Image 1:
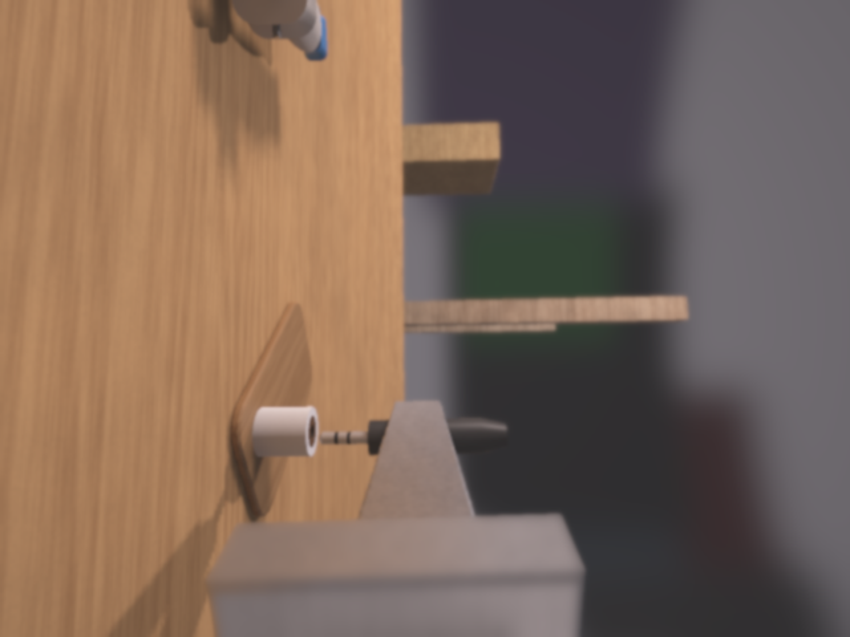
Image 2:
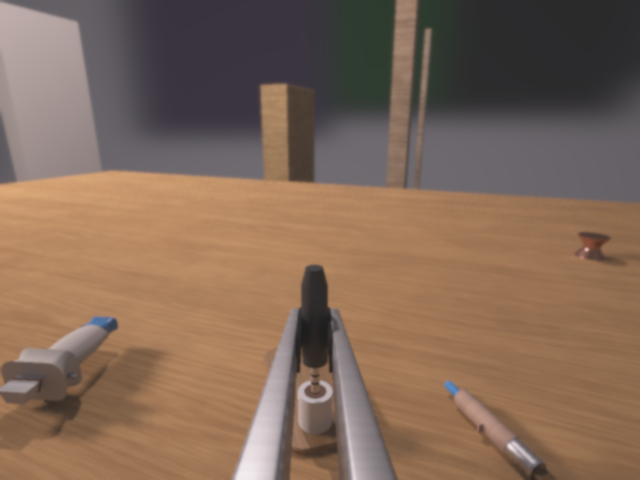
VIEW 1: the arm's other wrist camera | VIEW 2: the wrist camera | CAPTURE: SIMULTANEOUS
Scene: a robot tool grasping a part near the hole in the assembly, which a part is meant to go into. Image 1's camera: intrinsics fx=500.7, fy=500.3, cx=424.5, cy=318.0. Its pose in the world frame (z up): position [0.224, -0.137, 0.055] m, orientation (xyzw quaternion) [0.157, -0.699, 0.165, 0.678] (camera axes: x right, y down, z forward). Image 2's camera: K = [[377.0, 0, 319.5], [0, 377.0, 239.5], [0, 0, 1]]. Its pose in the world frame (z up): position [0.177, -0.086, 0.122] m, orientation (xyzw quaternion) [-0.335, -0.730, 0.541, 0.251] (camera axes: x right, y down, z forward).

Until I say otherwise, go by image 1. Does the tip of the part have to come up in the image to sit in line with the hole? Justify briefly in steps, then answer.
Tip at [320, 438], hole at [312, 431]
Gap along the axis ≈ 3.4 mm
Pushed straight in, it lands at [308, 438]
Its miss has a component of 7.2 px down in the image
Scale that way ≈ 3.57 px/mm
Offset = 7.2 / 3.57 = 2.0 mm
Answer: yes

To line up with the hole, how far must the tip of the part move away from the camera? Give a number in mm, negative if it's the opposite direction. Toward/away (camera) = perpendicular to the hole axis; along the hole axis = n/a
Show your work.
Image 1: tip at [320, 438], hole at [312, 431]
Image 2: tip at [315, 391], hole at [315, 391]
Let g be the gap along the axis, d the offset away from image 1's camera, and s the offset downward in image 1
s ≈ 2.0 mm
In image 1 it looks 2.4 mm out along the axis: 0.97 g + 0.24 d = 2.4
In image 2 it looks 0.0 mm across the axis (right is positive): 0.47 d + 0.88 s = 0.0
Solving: g = 3.4 mm, d = -3.7 mm
Answer: 3.7
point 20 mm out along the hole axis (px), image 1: [380, 430]
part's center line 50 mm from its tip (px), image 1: [497, 435]
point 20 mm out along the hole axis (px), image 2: [315, 348]
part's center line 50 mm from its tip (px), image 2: [314, 273]
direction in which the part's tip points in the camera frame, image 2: [0.00, 0.96, 0.29]
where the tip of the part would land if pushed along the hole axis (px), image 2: [315, 398]

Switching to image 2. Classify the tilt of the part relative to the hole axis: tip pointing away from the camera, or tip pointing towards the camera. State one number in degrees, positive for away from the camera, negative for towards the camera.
0
